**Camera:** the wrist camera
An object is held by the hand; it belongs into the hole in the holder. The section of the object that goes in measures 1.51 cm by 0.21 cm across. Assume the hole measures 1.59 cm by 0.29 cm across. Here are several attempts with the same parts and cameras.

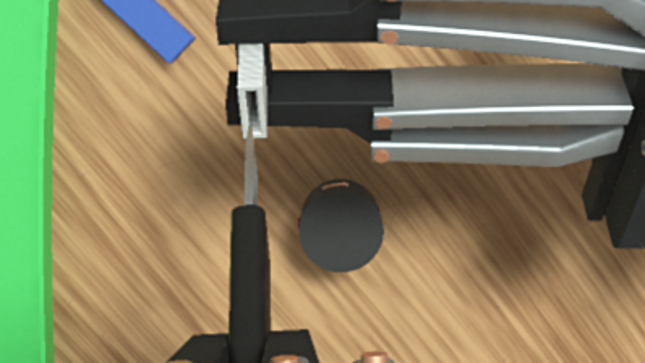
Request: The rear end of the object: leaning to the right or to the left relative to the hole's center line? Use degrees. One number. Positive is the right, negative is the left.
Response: 0

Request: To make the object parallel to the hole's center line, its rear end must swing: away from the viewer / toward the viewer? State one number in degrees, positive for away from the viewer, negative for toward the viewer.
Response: 0

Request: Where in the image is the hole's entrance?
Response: [252, 113]

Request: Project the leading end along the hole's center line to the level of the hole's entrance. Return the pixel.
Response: [252, 113]

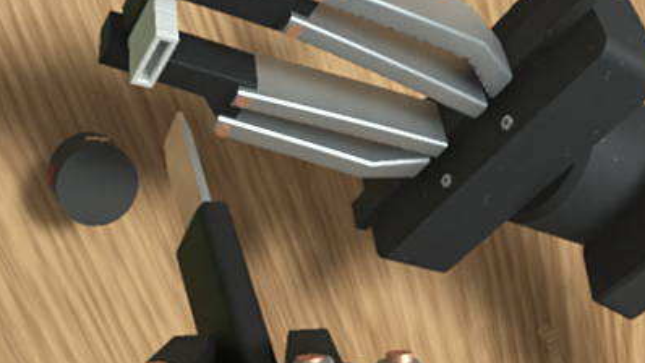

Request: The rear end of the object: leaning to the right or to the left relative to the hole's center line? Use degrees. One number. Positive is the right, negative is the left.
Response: +8

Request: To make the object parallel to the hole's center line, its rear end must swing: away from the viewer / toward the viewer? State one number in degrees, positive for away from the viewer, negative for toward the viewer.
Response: -4

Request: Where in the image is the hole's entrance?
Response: [153, 62]

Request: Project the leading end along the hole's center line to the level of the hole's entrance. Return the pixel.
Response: [166, 55]

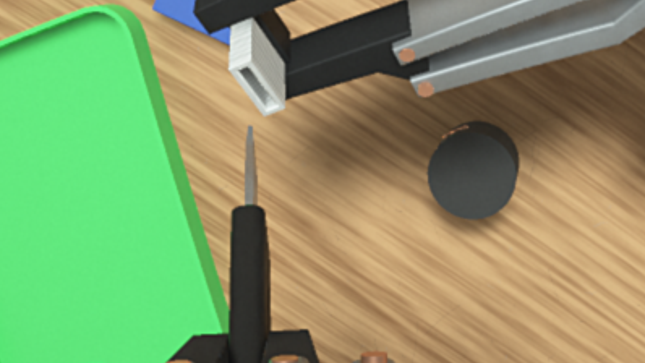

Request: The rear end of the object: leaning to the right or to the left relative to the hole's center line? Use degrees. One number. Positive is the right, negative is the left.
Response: 0

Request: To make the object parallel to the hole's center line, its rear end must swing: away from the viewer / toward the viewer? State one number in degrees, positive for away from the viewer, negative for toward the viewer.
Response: 0

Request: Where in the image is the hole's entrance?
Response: [257, 89]

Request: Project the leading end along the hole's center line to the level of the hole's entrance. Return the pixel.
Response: [252, 113]

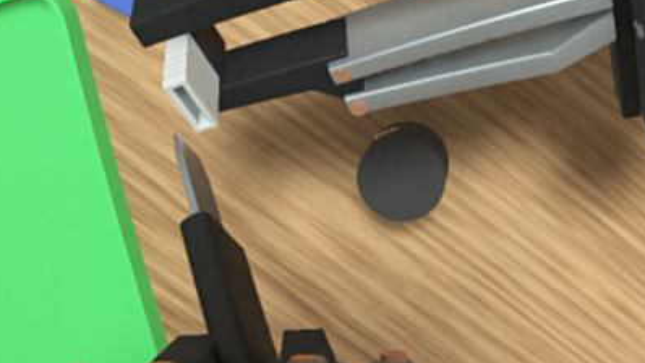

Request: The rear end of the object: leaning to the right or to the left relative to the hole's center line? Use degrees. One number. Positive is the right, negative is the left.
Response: +13

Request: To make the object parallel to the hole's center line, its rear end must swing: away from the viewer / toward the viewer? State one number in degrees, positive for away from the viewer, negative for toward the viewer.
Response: +3

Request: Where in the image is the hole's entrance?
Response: [190, 107]

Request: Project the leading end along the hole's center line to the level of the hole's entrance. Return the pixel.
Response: [187, 122]

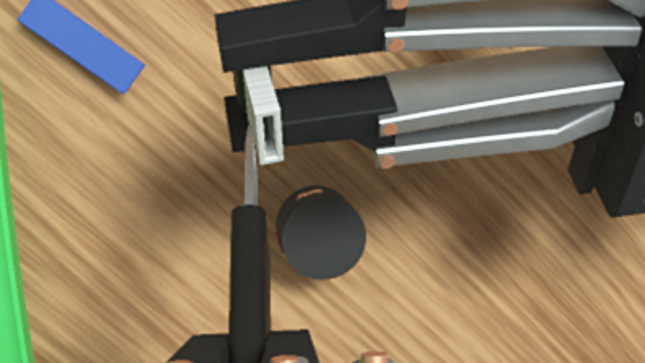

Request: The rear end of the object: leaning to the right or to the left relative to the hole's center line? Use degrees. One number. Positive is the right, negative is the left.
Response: -11

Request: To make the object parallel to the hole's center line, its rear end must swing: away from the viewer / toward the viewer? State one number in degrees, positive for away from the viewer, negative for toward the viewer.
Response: +2

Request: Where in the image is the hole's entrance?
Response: [269, 138]

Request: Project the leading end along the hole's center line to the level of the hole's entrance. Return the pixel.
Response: [250, 138]

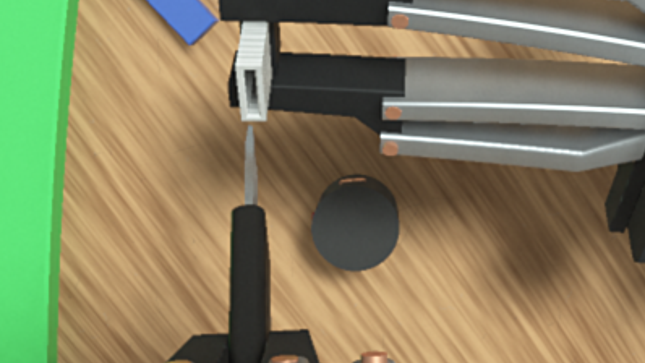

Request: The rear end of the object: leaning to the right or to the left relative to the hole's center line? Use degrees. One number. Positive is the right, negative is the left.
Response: +4

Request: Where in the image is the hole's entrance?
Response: [251, 94]

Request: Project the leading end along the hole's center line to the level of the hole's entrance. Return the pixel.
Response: [254, 127]

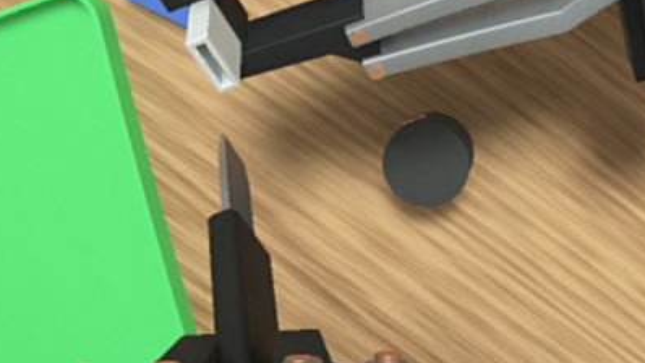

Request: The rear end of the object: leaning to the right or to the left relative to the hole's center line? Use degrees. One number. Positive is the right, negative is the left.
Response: +4

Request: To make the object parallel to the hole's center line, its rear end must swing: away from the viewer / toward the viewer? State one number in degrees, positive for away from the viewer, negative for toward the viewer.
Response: +2

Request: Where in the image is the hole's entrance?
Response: [213, 65]

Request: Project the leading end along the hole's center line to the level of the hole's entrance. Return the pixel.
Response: [234, 93]

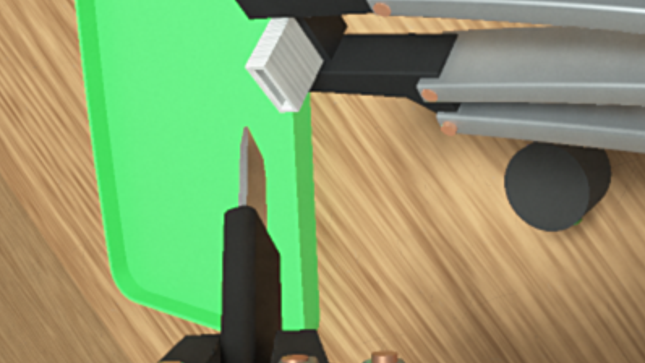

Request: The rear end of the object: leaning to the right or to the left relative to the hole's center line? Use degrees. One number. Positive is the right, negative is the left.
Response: +18

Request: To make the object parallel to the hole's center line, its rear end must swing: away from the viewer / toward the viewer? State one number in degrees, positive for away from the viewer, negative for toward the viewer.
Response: +20

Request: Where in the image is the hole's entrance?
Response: [272, 89]

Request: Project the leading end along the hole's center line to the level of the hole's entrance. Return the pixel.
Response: [276, 96]
